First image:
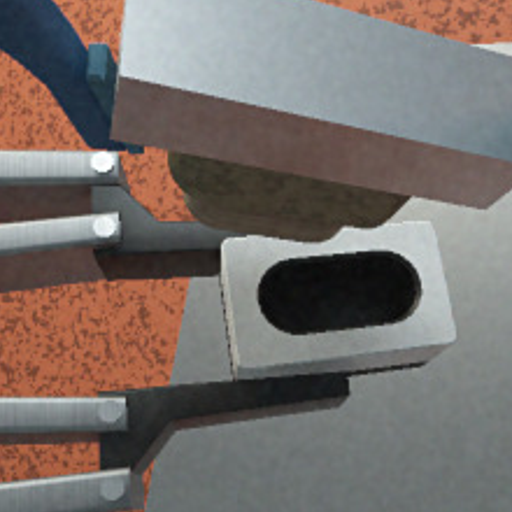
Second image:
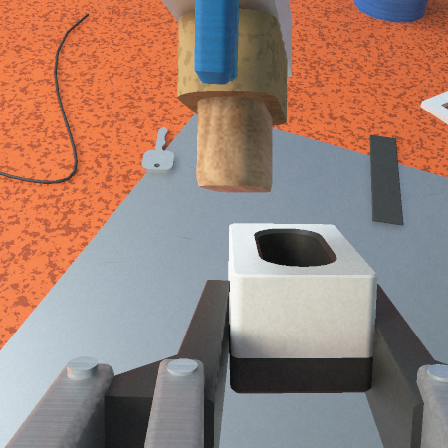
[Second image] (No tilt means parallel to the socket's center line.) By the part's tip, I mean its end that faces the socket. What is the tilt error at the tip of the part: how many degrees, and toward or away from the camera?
12° toward the camera
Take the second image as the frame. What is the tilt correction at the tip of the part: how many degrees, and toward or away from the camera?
12° away from the camera
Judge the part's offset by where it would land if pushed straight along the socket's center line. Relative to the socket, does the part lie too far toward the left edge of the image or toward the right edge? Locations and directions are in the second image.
It lies too far toward the left edge.
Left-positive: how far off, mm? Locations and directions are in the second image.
12.0 mm
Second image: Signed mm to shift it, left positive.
-12.0 mm
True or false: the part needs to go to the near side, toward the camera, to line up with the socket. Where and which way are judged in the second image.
False
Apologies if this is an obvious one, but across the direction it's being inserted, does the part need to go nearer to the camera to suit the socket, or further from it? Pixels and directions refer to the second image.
further
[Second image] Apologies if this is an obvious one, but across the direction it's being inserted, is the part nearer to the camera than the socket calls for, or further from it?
nearer
